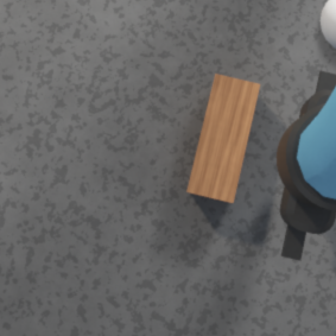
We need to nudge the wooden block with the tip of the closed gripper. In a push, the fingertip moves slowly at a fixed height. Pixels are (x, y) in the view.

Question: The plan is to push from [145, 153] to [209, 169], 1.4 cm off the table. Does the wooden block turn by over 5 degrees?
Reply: Yes

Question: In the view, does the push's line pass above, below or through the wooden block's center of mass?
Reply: Below it

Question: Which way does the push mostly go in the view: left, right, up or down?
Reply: right
